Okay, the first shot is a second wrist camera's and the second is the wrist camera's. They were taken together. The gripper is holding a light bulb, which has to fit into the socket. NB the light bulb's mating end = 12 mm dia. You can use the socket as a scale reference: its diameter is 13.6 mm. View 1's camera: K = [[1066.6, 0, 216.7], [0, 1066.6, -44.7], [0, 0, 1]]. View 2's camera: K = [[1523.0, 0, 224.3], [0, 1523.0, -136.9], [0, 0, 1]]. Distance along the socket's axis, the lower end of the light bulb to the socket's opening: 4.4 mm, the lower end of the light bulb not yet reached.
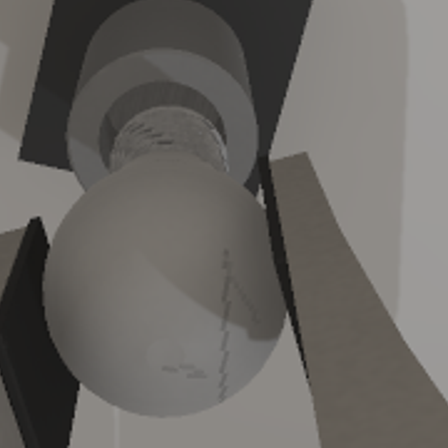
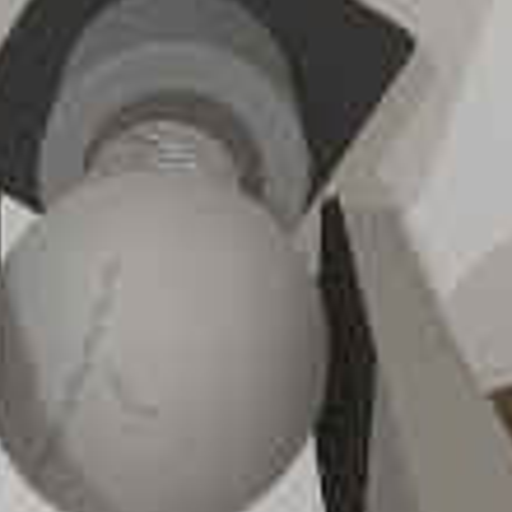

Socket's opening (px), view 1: [162, 141]
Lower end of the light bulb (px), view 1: [169, 156]
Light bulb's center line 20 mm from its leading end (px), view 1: [167, 254]
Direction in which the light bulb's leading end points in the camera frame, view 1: [-0.04, -0.23, 0.97]
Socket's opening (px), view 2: [173, 177]
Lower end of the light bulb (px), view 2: [162, 196]
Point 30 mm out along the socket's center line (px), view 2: [169, 355]
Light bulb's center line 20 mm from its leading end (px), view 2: [156, 312]
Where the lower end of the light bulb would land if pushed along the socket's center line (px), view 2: [163, 176]
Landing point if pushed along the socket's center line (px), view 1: [169, 139]
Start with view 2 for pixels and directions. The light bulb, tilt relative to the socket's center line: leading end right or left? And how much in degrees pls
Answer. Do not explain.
0 degrees
